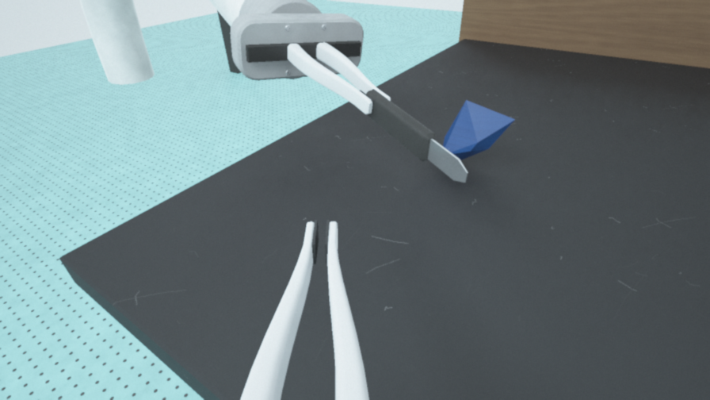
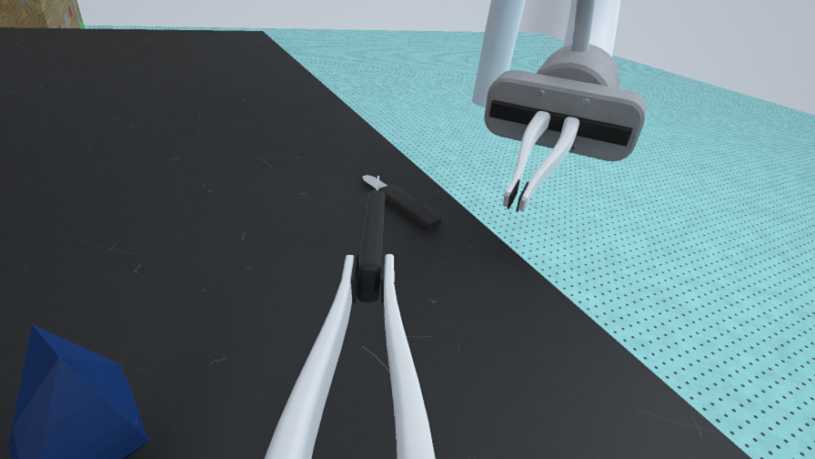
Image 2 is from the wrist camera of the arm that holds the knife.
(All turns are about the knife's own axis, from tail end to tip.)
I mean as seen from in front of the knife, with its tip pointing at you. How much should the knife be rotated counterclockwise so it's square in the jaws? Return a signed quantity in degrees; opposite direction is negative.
-6
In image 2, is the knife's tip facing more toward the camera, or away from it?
away
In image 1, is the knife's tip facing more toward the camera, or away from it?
toward
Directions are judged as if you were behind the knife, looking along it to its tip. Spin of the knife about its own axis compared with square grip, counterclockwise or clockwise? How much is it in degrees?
clockwise, 6°
